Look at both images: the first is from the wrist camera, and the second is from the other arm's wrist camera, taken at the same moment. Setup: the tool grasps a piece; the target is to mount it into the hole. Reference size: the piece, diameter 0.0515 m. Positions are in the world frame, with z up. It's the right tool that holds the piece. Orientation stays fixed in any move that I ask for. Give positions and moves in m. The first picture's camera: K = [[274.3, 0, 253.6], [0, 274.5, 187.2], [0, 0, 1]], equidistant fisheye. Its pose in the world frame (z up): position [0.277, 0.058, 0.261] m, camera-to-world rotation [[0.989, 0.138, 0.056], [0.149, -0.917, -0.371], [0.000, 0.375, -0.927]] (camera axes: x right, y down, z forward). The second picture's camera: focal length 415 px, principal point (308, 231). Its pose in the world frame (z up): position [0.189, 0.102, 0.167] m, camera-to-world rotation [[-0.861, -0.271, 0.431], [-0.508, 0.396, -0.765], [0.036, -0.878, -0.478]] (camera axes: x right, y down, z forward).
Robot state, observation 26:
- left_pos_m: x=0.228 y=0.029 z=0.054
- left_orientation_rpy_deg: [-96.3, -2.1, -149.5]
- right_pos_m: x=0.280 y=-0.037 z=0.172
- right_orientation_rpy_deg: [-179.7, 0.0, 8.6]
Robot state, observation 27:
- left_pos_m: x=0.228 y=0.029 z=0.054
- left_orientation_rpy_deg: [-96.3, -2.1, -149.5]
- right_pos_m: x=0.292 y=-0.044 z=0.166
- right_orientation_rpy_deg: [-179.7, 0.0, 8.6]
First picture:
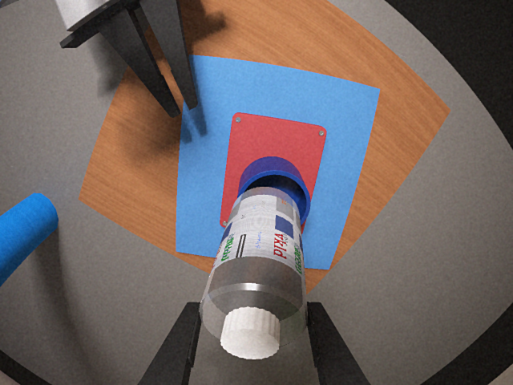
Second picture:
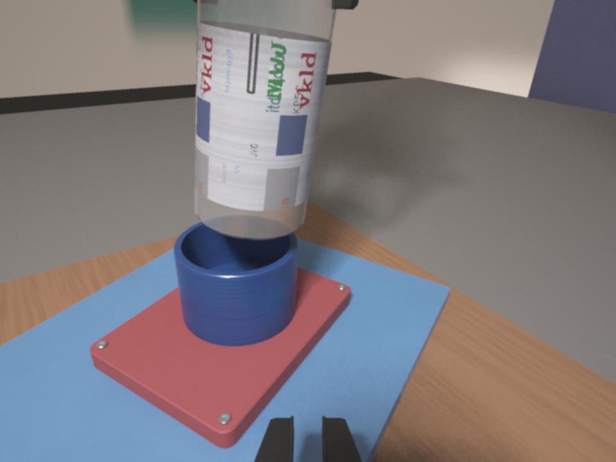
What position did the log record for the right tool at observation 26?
x=0.280 y=-0.037 z=0.172
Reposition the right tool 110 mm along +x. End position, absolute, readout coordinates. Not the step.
x=0.402 y=-0.044 z=0.166
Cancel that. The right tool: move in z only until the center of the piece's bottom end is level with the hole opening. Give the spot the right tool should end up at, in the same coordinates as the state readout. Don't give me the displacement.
x=0.292 y=-0.044 z=0.150
